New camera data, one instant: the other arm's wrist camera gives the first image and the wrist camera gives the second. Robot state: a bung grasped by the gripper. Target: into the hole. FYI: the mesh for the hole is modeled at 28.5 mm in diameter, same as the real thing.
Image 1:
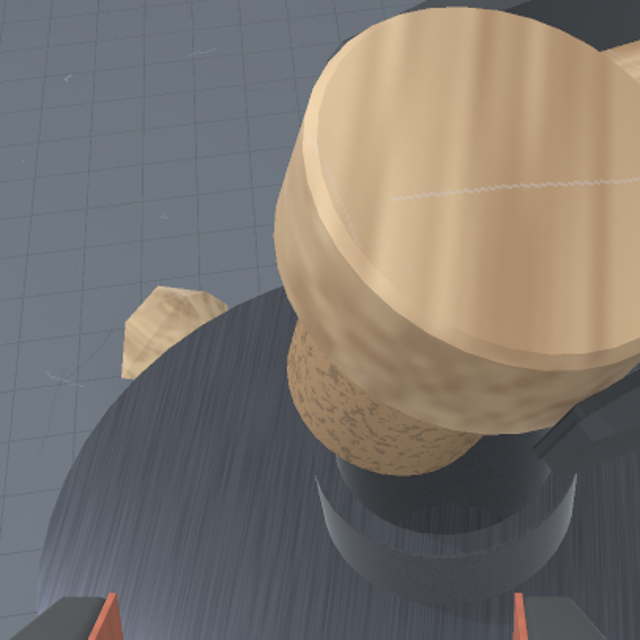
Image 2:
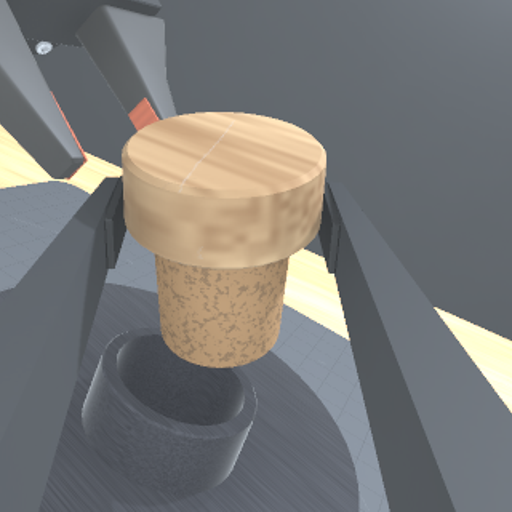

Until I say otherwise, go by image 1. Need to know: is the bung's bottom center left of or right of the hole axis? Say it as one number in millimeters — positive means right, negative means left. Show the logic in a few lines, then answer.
Bottom at (391, 377), hole at (445, 437)
Gap along the axis ≈ 11.6 mm
Pushed straight in, it lands at (397, 431)
Its miss has a component of 47.4 px left
Scale that way ≈ 7.77 px/mm
Offset = 47.4 / 7.77 = 6.1 mm
=> -6.1

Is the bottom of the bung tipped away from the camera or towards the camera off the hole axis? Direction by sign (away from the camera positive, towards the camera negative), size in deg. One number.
11

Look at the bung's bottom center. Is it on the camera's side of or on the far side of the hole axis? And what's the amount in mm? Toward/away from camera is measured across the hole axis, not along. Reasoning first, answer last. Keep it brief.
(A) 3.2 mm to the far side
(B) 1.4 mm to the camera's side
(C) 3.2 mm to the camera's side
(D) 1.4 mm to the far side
Image 1: bottom at (391, 377), hole at (445, 437)
Image 2: bottom at (220, 324), hole at (181, 375)
Let g be the gap along the axis, d the offset away from image 1's camera, and s the offset to the right in image 1
s ≈ -6.1 mm
In image 1 it looks 7.5 mm out along the axis: 0.56 g + 0.83 d + 0.03 s = 7.5
In image 2 it looks 12.5 mm out along the axis: 0.84 g - 0.2 d - 0.5 s = 12.5
Solving: g = 11.6 mm, d = 1.4 mm
=> D

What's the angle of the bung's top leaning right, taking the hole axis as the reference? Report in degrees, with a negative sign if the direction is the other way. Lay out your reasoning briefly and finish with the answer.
Bottom at (391, 377)
30 mm back along its center line: (475, 243)
If it were straight, that would be at (372, 194)
The difference has a component of 98.9 px right
At about 10.21 px/mm, that's 98.9 / 10.21 = 9.7 mm
Its top leans asin(9.7 / 30) = 19° that way, so its bottom points left
=> 19
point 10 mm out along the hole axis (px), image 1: (443, 391)
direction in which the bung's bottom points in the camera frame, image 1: [-0.30, 0.42, 0.86]
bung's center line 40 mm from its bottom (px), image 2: (224, 155)
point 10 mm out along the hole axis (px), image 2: (197, 335)
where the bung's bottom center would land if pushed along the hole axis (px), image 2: (202, 369)

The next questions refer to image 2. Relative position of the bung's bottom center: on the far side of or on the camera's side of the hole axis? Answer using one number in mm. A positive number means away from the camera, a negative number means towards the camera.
5.2

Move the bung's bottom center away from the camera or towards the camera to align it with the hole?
towards
